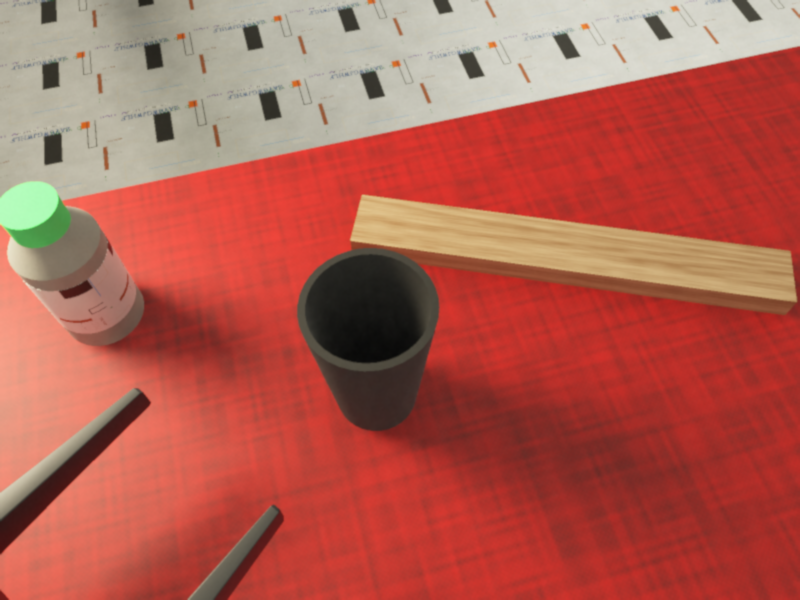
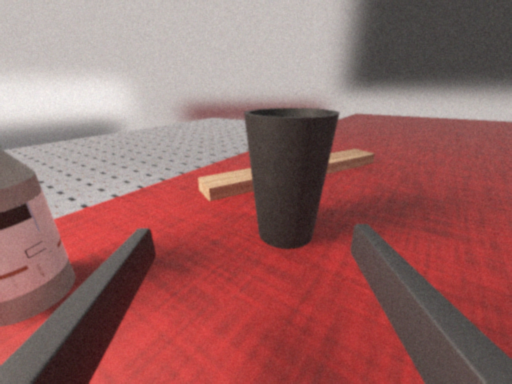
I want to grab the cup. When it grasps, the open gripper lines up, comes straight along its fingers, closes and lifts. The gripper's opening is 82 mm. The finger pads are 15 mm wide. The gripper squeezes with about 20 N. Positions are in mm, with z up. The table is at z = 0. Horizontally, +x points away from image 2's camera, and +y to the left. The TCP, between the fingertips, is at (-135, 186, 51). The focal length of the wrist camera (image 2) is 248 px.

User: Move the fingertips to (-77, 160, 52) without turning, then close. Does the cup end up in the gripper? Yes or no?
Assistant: No
